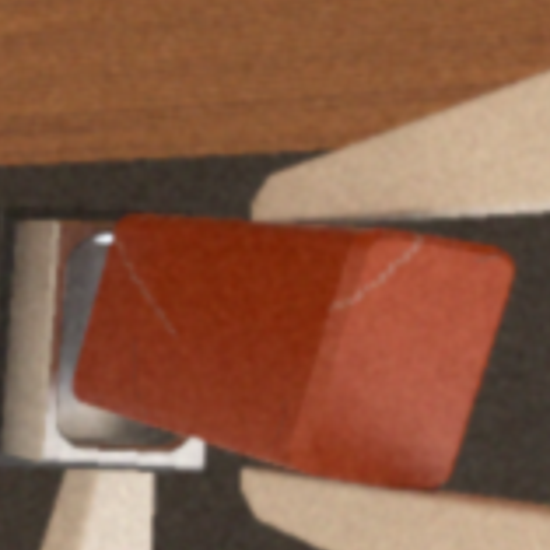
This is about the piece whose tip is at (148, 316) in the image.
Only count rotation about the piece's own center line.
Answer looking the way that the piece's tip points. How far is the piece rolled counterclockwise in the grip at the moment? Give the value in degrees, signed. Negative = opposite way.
-9
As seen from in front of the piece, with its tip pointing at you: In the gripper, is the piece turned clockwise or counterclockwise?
Counterclockwise
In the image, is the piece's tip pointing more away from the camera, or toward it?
Away
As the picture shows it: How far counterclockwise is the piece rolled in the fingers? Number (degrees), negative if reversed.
-9
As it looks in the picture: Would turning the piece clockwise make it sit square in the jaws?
No
